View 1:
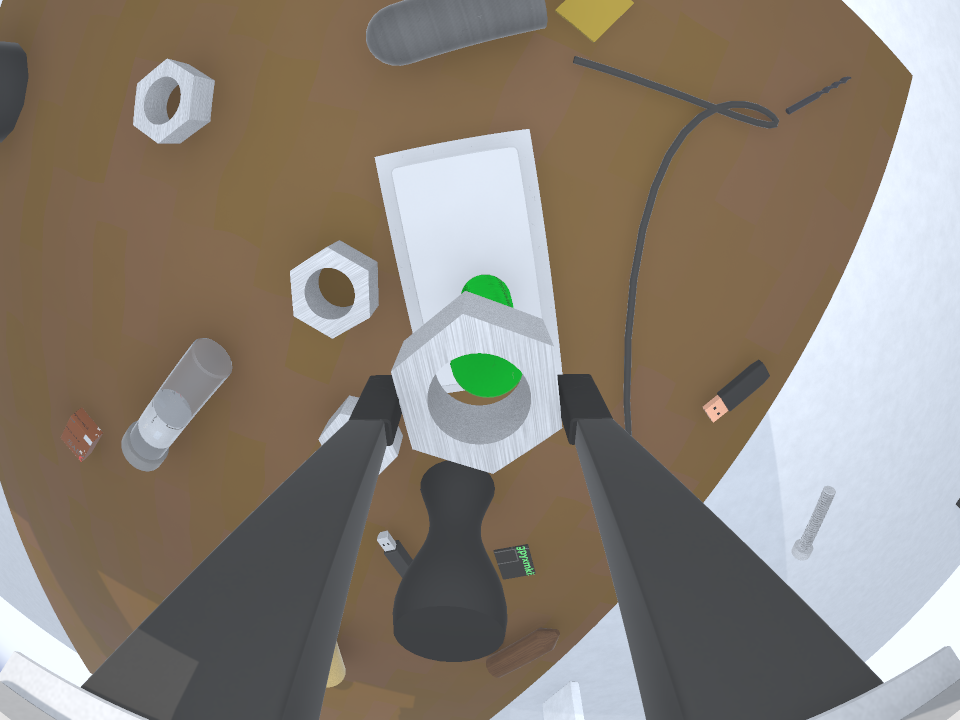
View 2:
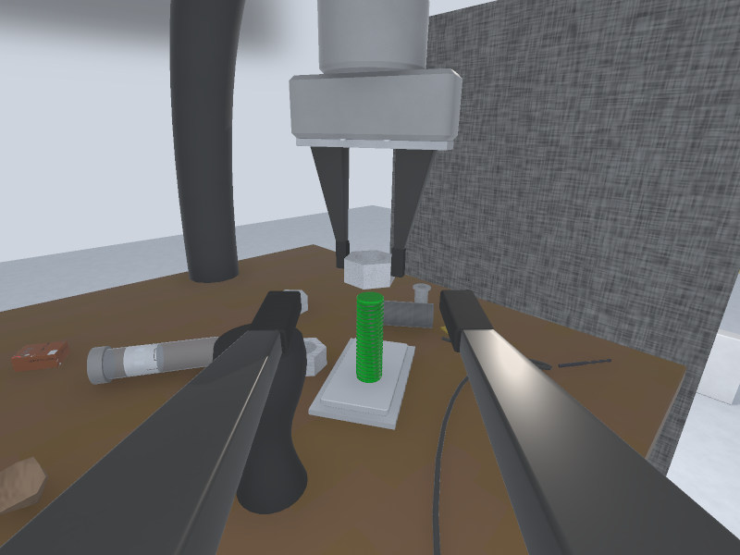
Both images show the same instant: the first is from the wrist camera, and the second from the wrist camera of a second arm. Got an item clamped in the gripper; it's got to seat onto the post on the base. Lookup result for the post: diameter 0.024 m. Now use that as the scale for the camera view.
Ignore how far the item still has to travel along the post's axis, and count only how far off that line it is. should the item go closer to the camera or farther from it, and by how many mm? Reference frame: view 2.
closer to the camera, 6.0 mm
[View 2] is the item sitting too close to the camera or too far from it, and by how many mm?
too far from the camera, 6.0 mm
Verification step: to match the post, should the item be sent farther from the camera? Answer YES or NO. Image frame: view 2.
NO
